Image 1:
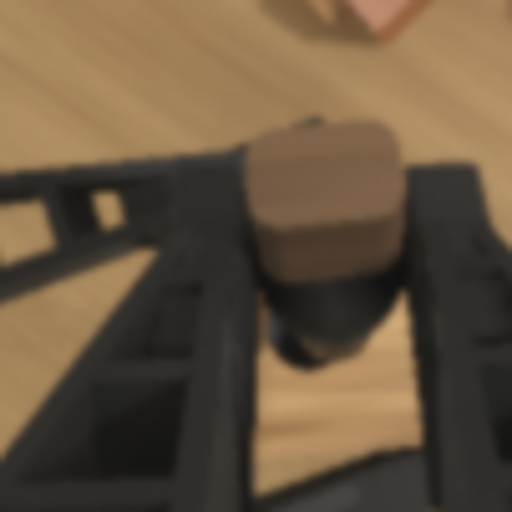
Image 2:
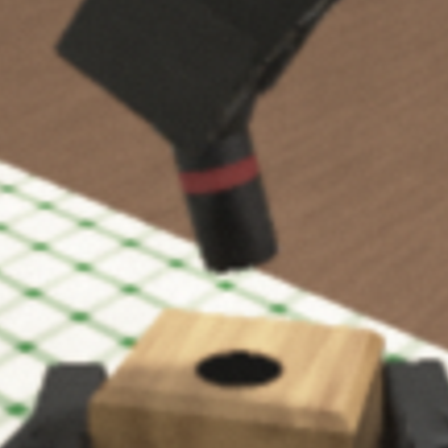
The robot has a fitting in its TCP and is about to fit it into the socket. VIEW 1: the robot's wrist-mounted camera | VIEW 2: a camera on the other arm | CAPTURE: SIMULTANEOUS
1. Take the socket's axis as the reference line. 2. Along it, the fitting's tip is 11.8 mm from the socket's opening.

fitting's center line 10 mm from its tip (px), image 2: (219, 174)

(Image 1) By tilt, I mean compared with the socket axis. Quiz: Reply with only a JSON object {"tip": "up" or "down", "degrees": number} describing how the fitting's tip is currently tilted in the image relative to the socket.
{"tip": "down", "degrees": 14}

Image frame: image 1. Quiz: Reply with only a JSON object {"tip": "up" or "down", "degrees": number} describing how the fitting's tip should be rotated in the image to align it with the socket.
{"tip": "up", "degrees": 14}

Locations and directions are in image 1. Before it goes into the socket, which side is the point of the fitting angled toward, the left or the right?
It's angled toward the right.

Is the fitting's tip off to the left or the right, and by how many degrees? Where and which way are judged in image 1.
The right, 3°
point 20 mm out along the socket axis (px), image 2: (239, 196)
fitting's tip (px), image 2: (241, 259)
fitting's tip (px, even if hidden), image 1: (334, 322)
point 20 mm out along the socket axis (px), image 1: (310, 330)
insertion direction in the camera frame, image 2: [0.00, 0.97, 0.26]
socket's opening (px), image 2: (239, 368)
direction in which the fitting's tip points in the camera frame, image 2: [0.24, 0.95, 0.21]

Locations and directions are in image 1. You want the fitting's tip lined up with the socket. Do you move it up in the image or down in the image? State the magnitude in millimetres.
down, 1 mm

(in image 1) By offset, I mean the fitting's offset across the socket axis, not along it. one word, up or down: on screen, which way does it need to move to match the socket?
down
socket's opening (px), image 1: (307, 327)
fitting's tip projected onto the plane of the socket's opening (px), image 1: (331, 320)
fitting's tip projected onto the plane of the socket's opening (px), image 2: (241, 357)
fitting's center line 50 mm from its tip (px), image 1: (324, 175)

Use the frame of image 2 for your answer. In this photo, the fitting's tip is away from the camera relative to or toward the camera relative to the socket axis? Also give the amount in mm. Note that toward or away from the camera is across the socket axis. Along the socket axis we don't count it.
away, 3 mm

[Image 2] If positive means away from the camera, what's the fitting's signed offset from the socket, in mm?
+3 mm
